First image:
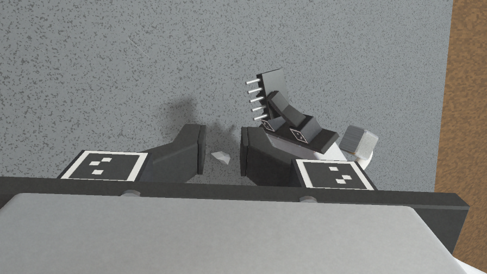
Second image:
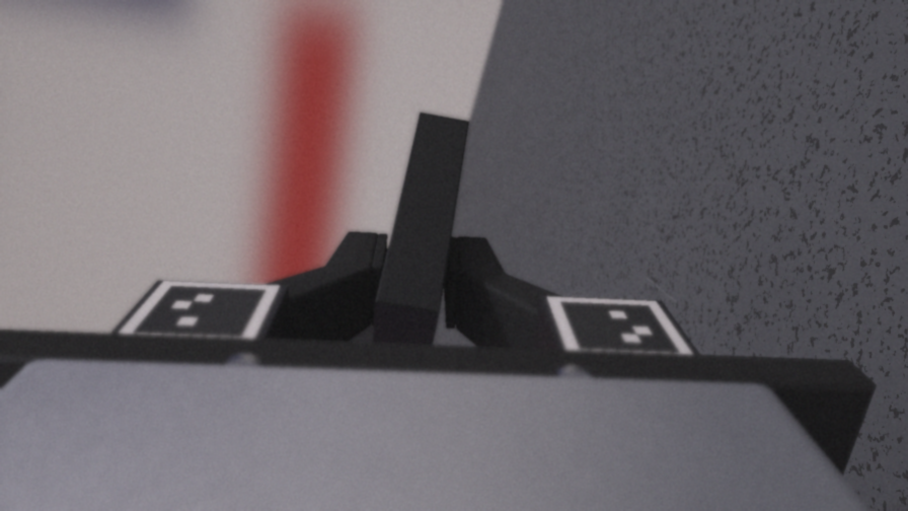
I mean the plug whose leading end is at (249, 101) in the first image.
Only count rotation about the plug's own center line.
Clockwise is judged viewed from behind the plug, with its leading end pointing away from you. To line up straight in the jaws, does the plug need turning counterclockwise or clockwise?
counterclockwise

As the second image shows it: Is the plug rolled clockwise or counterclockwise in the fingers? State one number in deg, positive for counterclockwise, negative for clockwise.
-7

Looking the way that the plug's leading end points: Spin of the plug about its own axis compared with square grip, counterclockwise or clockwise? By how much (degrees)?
clockwise, 7°

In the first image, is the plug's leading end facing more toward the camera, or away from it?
toward
